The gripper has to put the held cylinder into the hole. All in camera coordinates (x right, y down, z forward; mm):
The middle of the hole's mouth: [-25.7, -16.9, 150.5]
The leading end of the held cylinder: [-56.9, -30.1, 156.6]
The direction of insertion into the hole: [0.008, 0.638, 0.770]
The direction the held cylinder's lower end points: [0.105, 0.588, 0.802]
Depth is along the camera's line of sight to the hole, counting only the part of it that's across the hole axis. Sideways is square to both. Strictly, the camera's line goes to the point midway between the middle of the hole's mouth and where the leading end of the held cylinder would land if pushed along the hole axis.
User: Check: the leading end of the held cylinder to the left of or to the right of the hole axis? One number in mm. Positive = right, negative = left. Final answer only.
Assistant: -25
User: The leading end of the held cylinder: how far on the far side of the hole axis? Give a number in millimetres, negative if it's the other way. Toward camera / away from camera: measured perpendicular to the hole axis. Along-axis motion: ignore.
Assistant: 24
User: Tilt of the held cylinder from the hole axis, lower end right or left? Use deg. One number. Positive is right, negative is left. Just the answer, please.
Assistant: 6
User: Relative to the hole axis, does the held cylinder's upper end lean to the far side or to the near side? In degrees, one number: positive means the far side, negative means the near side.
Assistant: -1
